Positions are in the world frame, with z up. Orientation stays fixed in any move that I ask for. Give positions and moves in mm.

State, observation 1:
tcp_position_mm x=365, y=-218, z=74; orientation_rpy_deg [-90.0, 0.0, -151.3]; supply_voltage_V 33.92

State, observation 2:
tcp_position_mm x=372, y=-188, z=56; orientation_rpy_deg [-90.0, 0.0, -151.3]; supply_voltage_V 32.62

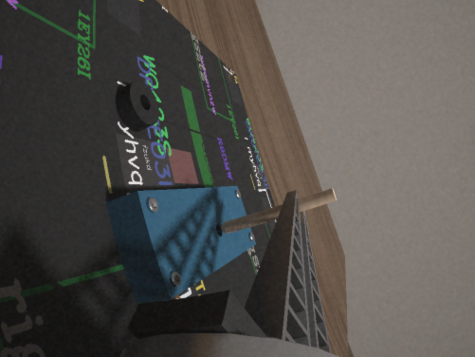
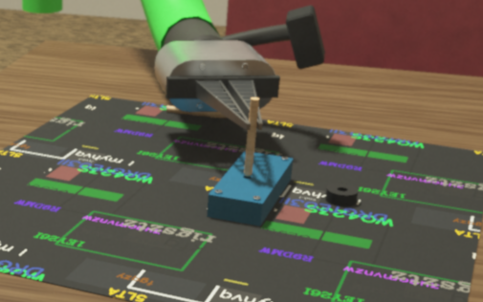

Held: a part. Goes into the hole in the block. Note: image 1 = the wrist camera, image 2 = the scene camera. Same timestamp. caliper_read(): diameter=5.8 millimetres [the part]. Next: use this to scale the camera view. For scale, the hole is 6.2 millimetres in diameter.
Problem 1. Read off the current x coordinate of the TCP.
372 mm
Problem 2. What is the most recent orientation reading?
[-90.0, 0.0, -151.3]
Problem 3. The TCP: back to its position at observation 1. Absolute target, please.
x=365, y=-218, z=74
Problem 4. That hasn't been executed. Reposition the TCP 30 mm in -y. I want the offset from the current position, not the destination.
x=0, y=-30, z=0
